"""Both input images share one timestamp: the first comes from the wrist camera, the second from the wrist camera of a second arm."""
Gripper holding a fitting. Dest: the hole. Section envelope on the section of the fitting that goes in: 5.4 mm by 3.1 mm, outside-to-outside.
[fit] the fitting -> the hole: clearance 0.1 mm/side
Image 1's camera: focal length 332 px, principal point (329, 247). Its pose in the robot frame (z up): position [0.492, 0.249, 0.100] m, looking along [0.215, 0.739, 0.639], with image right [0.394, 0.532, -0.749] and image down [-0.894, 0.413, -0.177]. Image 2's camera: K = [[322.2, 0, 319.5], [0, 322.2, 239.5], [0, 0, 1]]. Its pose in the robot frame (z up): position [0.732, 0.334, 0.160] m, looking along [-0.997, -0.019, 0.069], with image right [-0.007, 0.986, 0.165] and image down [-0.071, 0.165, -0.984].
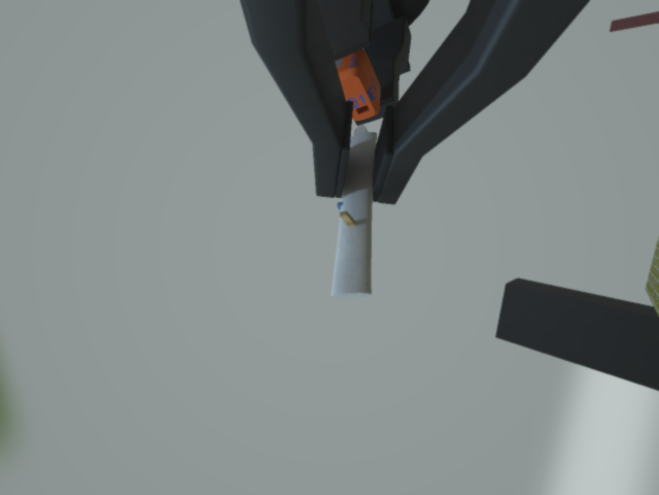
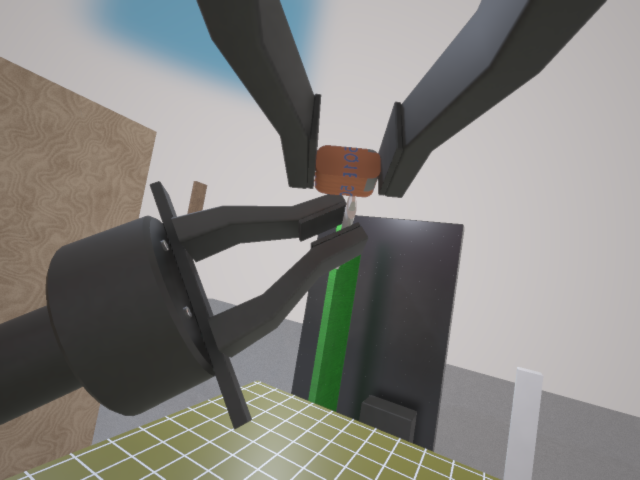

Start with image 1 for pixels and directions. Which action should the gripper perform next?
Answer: It's lined up and straight, so guide it straight in.
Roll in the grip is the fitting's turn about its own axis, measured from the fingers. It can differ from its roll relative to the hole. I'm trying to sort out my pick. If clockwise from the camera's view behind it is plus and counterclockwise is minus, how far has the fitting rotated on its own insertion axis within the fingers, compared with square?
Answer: -31°
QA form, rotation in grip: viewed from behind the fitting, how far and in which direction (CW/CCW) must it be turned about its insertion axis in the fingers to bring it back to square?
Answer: 31° CW
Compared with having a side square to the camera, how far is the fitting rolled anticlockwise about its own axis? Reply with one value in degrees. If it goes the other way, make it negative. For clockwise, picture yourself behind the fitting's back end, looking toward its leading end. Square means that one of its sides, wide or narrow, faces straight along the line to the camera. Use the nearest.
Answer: 26
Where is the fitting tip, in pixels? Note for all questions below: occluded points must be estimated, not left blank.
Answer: (361, 126)
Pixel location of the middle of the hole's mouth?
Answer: (362, 109)
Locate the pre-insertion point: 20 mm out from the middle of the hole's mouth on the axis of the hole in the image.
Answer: (360, 143)
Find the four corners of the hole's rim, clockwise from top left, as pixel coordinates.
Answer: (355, 109), (367, 105), (369, 110), (358, 114)
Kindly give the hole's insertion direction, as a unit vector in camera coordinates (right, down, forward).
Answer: [0.09, -0.90, 0.44]
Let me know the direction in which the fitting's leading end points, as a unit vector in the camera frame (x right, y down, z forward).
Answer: [0.09, -0.90, 0.44]
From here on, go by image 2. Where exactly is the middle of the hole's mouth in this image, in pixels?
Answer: (357, 186)
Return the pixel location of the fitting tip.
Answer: (353, 199)
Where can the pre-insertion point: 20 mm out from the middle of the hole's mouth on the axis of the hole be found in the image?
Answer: (351, 209)
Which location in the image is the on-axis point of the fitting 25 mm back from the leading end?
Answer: (346, 223)
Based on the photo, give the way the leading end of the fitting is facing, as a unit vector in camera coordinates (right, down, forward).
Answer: [0.05, -0.43, -0.90]
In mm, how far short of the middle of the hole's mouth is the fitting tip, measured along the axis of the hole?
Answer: 10.6 mm
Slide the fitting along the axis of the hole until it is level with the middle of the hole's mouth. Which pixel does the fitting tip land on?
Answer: (356, 186)
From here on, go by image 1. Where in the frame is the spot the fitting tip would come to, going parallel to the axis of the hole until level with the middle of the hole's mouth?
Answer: (362, 109)
